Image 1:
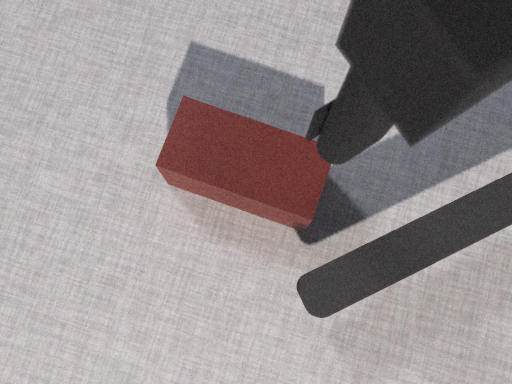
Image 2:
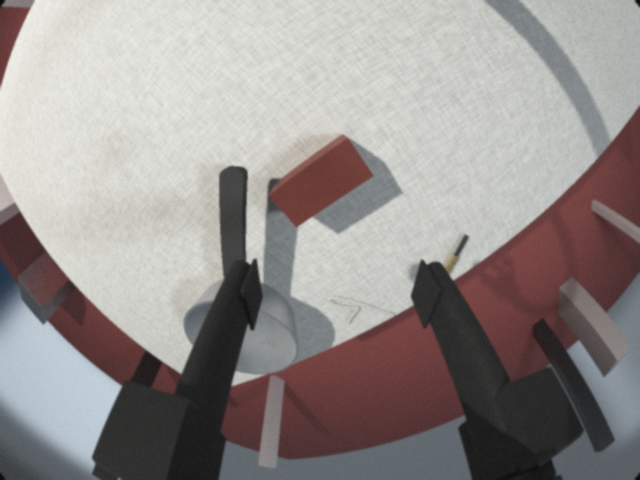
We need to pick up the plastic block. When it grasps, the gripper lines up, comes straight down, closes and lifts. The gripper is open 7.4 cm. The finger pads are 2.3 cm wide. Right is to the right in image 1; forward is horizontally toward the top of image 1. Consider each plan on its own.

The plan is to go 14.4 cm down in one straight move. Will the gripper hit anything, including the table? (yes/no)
yes

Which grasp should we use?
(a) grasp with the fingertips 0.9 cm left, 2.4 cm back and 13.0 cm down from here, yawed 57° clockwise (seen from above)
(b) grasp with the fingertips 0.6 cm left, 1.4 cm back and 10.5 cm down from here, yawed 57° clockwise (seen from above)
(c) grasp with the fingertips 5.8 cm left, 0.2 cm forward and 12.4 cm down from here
(a)

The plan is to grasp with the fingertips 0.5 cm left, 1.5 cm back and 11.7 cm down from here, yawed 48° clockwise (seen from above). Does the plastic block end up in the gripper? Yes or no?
Yes

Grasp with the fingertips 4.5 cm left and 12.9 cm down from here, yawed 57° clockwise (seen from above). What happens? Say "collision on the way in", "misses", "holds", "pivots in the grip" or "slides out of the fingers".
holds

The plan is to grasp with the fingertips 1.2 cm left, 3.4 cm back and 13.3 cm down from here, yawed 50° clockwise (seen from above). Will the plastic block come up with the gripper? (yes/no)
no
